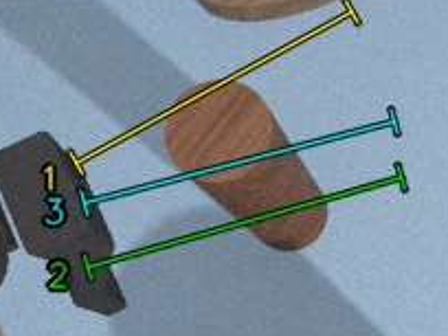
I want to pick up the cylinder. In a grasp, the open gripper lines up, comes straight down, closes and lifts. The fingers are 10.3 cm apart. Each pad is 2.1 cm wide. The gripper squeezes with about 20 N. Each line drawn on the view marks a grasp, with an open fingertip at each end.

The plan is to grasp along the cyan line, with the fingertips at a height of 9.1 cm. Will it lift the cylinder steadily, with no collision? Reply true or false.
true
